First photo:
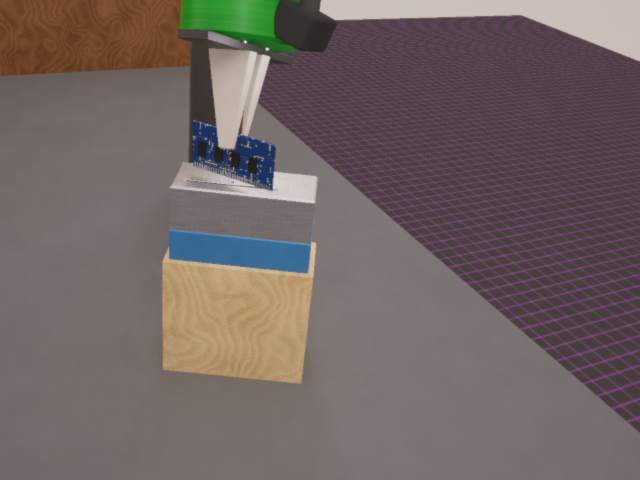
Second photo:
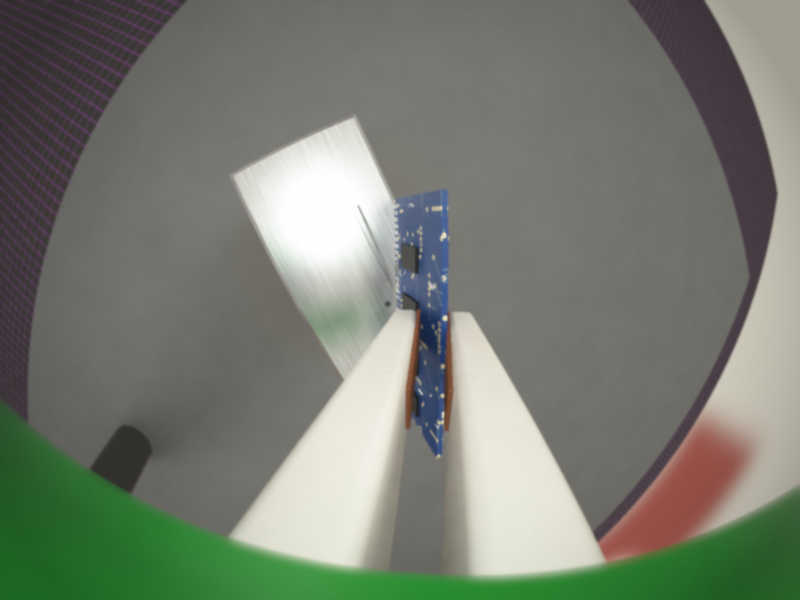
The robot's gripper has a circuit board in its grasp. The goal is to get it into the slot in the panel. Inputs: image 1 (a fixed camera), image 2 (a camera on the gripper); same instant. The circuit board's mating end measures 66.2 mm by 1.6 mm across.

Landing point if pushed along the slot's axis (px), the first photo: x=231, y=184
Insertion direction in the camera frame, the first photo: [-0.10, 0.86, 0.49]
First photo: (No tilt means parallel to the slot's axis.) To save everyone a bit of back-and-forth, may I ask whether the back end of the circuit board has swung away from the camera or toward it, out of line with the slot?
Toward
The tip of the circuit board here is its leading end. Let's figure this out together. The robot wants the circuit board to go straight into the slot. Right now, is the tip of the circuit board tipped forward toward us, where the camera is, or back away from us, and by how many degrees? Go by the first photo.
Back away from us, 3 degrees.
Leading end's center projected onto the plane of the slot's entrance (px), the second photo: x=395, y=300
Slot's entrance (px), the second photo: x=398, y=298
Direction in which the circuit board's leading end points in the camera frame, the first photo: [-0.10, 0.84, 0.54]
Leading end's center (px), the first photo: x=232, y=178
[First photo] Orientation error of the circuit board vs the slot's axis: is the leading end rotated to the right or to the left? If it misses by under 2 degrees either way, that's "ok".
ok
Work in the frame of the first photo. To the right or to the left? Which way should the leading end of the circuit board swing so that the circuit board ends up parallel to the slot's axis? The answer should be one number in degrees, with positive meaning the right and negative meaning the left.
0
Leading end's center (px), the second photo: x=398, y=304
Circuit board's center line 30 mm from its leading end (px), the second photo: x=433, y=335
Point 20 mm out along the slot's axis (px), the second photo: x=415, y=316
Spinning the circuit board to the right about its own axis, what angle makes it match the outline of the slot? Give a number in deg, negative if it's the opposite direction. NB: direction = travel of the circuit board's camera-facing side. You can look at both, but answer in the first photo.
23
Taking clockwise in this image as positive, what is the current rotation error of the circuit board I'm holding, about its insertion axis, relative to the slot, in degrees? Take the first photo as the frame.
+23°
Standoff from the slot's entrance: 5 mm
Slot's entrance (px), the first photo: x=231, y=184
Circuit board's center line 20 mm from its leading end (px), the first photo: x=233, y=153
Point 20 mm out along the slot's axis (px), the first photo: x=232, y=159
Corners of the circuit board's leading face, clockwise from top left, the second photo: x=393, y=203, x=398, y=203, x=402, y=390, x=398, y=391
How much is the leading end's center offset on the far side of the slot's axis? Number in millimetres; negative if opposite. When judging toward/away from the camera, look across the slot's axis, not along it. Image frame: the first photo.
1
